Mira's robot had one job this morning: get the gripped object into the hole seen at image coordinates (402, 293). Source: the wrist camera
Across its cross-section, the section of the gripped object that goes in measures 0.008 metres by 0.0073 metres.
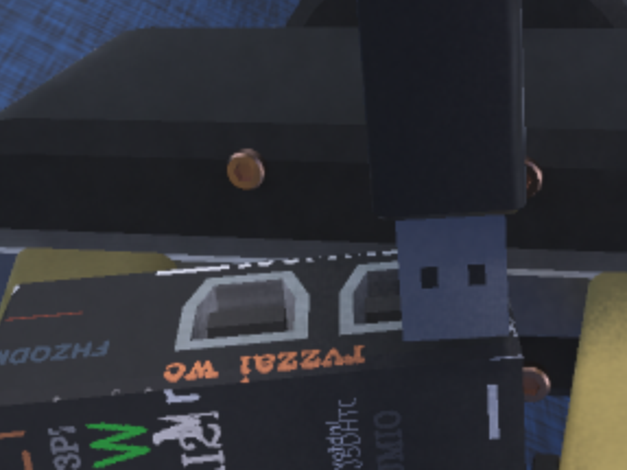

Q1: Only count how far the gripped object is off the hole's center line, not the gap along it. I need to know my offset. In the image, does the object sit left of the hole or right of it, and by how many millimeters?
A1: Right of it, 4 mm
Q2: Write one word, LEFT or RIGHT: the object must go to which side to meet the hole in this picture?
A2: LEFT
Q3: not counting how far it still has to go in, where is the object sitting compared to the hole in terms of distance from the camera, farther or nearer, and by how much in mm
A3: nearer, 7 mm
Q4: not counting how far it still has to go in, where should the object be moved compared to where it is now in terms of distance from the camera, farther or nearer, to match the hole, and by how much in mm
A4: farther, 7 mm
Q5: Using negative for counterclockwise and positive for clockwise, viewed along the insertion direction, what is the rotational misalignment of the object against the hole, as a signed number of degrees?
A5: +3.5°
